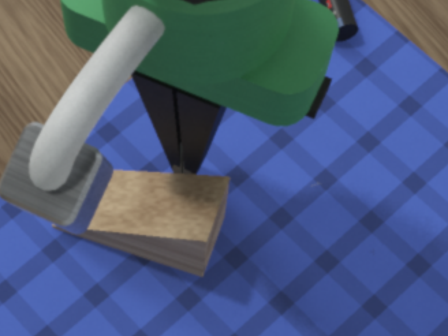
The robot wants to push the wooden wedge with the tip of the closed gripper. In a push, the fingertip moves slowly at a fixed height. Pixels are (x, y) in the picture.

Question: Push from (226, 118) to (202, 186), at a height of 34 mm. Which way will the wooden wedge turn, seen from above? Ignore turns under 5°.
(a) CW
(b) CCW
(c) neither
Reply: a
